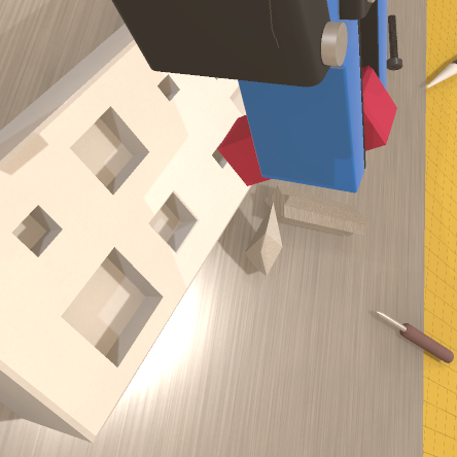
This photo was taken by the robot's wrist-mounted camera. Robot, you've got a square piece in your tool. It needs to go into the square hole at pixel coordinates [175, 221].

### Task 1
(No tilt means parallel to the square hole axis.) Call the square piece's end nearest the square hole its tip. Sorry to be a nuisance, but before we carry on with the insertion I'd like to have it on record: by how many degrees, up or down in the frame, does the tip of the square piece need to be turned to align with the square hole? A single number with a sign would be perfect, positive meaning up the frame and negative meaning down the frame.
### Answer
+6°
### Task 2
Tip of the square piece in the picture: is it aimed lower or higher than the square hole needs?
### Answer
lower
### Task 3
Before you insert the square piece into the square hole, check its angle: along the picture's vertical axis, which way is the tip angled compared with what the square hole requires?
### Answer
Down
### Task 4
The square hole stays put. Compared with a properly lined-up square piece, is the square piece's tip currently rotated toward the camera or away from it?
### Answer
The tip is rotated 3° toward the camera.
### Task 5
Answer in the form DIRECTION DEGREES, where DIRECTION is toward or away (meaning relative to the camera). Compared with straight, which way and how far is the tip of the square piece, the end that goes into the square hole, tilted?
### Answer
toward 3
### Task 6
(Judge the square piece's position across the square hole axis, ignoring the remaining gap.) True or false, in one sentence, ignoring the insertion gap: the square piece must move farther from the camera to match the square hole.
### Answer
True, it must move farther from the camera.
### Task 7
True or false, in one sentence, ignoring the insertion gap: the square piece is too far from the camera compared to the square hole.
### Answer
False, it is not too far from the camera.
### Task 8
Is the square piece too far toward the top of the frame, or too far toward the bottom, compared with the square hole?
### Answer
Too far toward the top
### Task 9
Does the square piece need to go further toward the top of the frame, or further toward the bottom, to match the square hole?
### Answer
Further toward the bottom
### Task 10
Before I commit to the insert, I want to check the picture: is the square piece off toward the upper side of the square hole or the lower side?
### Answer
It's off toward the upper side in the picture.
